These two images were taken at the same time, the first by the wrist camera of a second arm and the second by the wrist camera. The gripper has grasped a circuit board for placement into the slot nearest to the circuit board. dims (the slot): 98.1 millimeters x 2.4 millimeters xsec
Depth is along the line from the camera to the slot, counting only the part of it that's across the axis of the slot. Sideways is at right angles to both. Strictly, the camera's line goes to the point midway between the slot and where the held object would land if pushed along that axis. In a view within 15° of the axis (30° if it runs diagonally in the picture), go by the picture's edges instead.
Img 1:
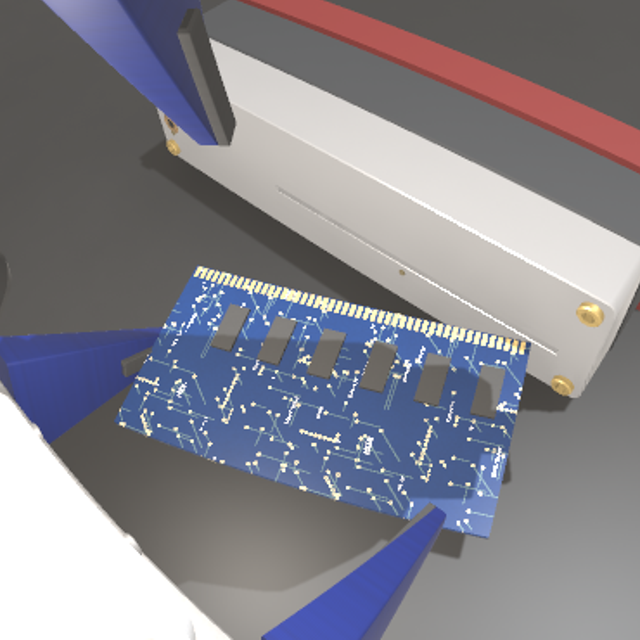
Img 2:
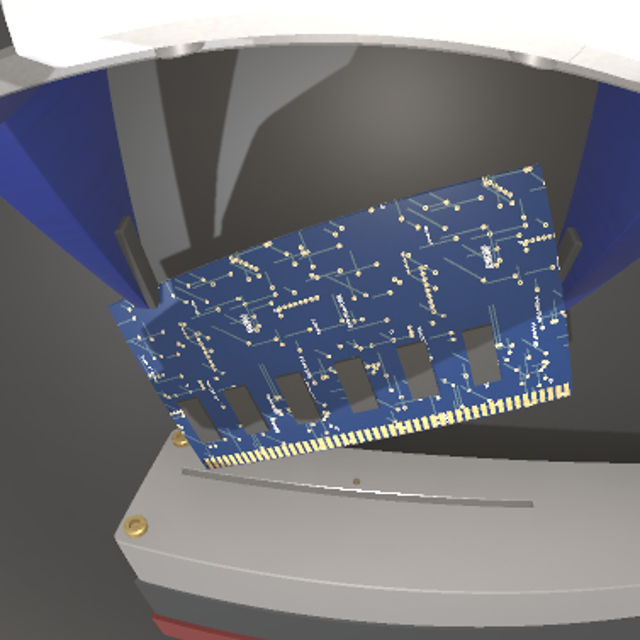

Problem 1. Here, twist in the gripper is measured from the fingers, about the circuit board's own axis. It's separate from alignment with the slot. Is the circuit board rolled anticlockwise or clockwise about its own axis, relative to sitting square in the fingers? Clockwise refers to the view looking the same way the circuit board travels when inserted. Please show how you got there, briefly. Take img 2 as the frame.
Across its leading end, its midline runs from [215, 466] to [561, 396]
Square in the fingers, that would run from [210, 478] to [555, 385]
So it's rolled about 6° clockwise
Answer: Clockwise
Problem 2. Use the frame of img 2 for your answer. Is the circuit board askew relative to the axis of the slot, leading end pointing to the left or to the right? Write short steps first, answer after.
Leading end at [374, 438]
50 mm back along its center line: [296, 245]
If it were straight, that would be at [389, 236]
The difference has a component of 93.7 px to the left
At about 5.29 px/mm, that's 93.7 / 5.29 = 17.7 mm
Its back end leans asin(17.7 / 50) = 21° that way, so its leading end points to the right
Answer: Right
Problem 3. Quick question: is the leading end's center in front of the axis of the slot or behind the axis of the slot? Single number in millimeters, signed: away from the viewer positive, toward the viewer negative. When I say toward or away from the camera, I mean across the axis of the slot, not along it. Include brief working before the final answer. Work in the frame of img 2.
Img 2: leading end at [374, 438], slot at [355, 493]
Img 1: leading end at [352, 304], slot at [402, 262]
Let g be the gap along the axis, d the offset away from img 2's camera, and s the offset to the right in img 2
s ≈ 3.8 mm
In img 2 it looks 13.6 mm out along the axis: 0.64 g + 0.77 d - 0.02 s = 13.6
In img 1 it looks 17.4 mm out along the axis: 0.87 g + 0.43 d + 0.23 s = 17.4
Solving: g = 17.3 mm, d = 3.3 mm
Answer: 3.3
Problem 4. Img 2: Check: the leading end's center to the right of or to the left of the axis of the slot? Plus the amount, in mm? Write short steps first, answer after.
Leading end at [374, 438], slot at [355, 493]
Gap along the axis ≈ 17.4 mm
Pushed straight in, it lands at [369, 485]
Its miss has a component of 14.1 px to the right
Scale that way ≈ 3.76 px/mm
Offset = 14.1 / 3.76 = 3.8 mm
Answer: 3.8 mm right
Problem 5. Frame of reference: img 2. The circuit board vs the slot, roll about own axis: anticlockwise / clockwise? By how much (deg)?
1° anticlockwise
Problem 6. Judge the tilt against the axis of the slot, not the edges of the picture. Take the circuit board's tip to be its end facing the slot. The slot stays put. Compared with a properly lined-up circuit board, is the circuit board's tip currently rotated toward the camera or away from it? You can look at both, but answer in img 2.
The tip is rotated 2° toward the camera.
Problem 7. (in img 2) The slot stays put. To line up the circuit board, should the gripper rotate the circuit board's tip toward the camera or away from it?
Rotate the tip 2° away from the camera.
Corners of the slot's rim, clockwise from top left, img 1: [280, 188], [551, 346], [549, 351], [281, 193]
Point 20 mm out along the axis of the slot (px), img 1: [356, 310]
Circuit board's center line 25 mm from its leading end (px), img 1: [321, 384]
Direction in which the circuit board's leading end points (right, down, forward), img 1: [0.25, -0.74, 0.63]
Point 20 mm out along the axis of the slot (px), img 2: [358, 438]
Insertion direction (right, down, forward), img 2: [-0.02, 0.83, 0.55]
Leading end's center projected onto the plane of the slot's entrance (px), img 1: [392, 264]
